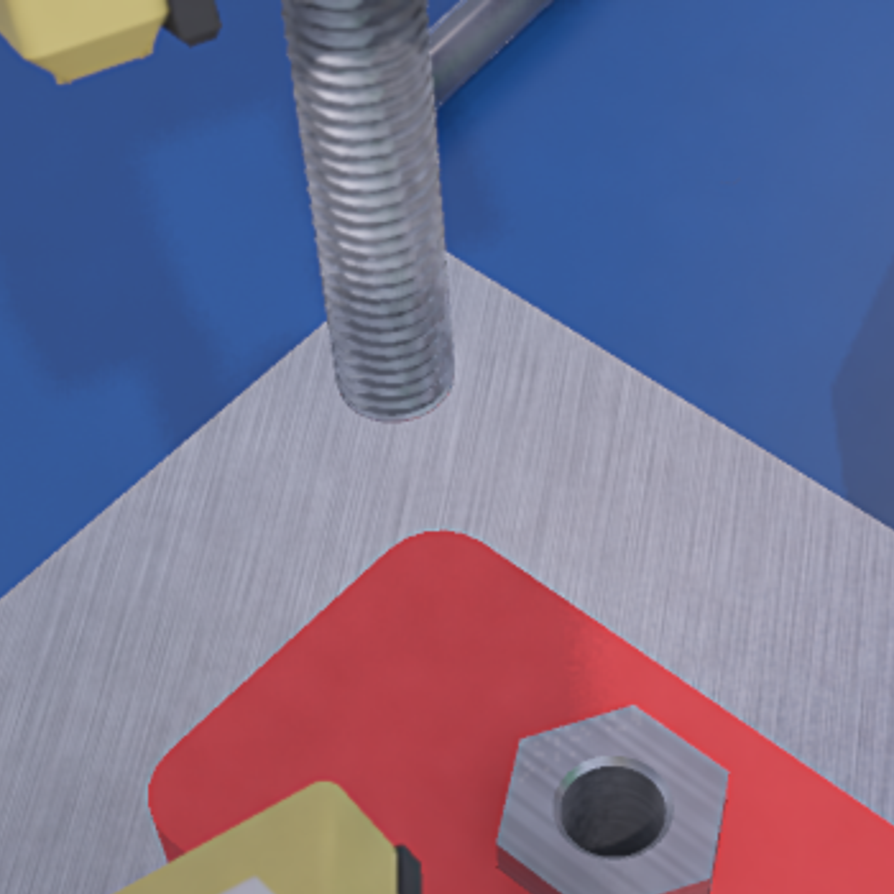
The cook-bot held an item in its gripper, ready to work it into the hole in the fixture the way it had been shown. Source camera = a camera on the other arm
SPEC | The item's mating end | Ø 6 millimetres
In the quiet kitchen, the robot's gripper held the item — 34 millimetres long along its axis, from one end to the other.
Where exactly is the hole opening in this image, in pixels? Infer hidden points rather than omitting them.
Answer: x=613, y=807
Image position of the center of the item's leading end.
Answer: x=396, y=379
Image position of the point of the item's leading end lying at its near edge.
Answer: x=396, y=425
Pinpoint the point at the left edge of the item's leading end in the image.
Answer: x=337, y=382
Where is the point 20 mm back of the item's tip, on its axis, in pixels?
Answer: x=360, y=60
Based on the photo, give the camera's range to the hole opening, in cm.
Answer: 13.7 cm
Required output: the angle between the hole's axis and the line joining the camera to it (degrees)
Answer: 30°
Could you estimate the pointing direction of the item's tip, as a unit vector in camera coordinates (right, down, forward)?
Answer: [0.08, 0.52, 0.85]
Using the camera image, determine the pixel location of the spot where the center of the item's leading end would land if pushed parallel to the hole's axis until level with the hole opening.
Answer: x=437, y=754
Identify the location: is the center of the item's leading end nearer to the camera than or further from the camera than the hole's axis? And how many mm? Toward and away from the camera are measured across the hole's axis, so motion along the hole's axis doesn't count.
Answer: further, 4 mm
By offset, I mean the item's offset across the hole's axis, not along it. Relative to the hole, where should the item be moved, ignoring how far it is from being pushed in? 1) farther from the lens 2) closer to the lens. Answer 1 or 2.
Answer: 2
